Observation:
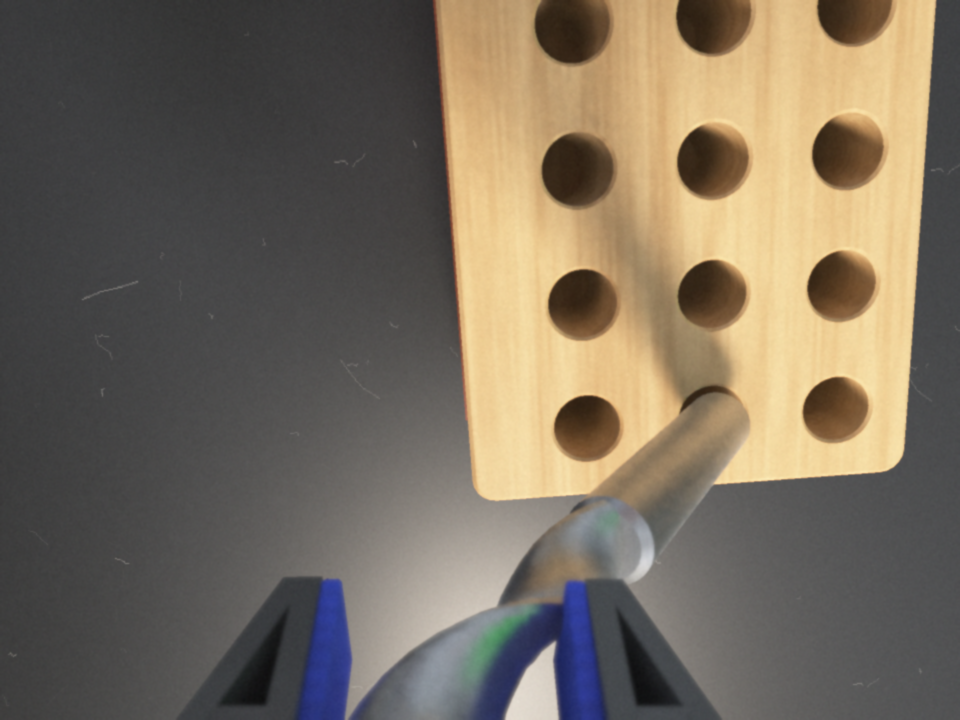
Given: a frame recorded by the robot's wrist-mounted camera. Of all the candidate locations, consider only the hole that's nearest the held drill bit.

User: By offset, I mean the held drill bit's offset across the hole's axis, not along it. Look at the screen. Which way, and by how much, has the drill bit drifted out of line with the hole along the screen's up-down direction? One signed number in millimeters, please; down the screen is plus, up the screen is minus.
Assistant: -0.7 mm

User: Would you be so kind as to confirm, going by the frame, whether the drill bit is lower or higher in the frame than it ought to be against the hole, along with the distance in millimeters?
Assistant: Higher, 0.7 mm

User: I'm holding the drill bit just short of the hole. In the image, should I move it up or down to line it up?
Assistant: down

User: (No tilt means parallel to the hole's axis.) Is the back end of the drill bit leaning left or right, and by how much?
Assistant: Left, 31.7°
